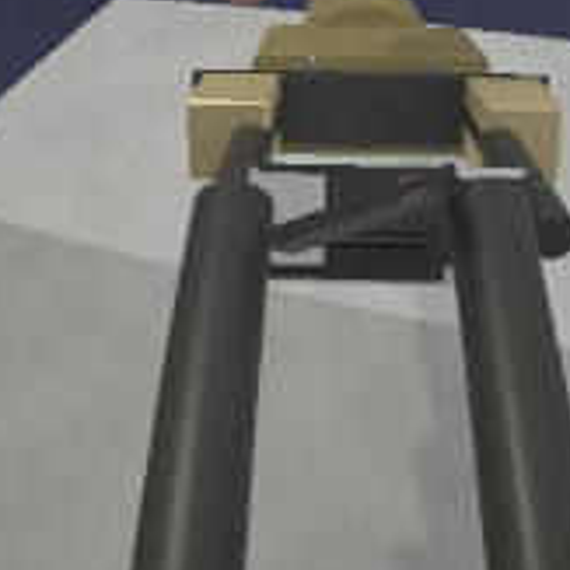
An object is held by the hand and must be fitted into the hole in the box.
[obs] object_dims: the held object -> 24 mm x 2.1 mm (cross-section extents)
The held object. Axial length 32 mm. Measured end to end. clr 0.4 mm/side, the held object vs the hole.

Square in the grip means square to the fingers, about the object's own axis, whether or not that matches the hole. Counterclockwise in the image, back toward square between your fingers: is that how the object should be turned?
No

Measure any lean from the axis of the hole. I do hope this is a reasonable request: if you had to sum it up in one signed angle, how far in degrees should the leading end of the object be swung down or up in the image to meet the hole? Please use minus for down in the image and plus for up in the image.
-5°

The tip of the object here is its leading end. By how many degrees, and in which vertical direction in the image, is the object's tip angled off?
5° up

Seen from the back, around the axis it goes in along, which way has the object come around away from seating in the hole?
Counterclockwise

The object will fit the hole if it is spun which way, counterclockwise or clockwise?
clockwise

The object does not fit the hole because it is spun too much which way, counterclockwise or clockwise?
counterclockwise
